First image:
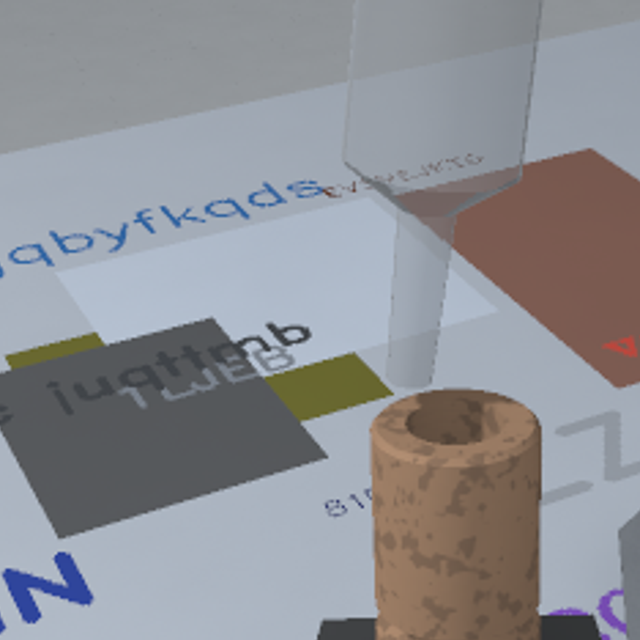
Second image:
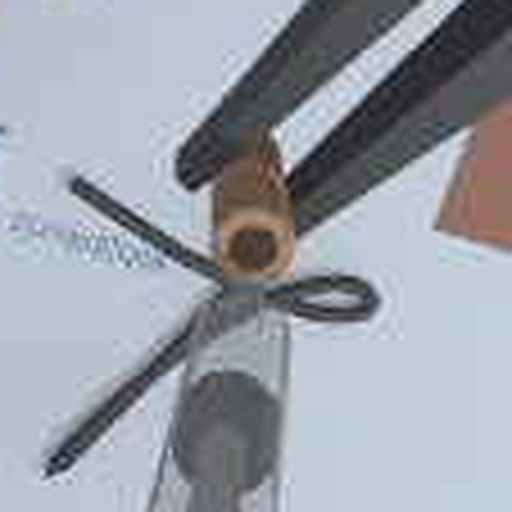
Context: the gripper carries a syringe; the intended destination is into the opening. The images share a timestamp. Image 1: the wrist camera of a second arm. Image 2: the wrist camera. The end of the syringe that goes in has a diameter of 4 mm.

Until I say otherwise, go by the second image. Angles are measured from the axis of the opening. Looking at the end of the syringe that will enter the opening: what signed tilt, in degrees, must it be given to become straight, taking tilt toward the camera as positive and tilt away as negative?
4°
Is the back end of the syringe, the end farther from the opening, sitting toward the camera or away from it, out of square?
Toward the camera
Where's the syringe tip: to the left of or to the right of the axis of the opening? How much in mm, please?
Left, 0.6 mm
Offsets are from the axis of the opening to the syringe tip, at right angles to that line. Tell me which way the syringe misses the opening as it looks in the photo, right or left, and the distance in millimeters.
Left, 0.6 millimeters
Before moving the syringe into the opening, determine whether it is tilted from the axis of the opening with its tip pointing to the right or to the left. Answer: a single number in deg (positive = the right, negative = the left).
6
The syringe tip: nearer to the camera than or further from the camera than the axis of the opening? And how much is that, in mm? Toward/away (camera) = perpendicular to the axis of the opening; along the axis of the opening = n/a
Further, 4.6 mm
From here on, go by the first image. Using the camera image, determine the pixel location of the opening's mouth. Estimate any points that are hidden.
(455, 422)
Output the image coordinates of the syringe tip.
(408, 379)
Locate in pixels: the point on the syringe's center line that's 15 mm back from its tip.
(431, 171)
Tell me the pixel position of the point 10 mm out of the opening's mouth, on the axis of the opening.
(453, 284)
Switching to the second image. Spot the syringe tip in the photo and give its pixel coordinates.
(251, 285)
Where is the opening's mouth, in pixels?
(253, 248)
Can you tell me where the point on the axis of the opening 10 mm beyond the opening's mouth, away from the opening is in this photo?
(256, 283)
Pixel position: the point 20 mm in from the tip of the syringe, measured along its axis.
(239, 355)
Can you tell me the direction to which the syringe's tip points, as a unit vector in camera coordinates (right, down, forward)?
[0.09, -0.19, 0.98]
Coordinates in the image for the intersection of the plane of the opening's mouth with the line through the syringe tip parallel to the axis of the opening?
(251, 279)
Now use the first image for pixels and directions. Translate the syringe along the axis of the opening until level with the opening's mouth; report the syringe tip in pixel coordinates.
(409, 401)
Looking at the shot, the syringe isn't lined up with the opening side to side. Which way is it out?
Left
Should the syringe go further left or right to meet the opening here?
right
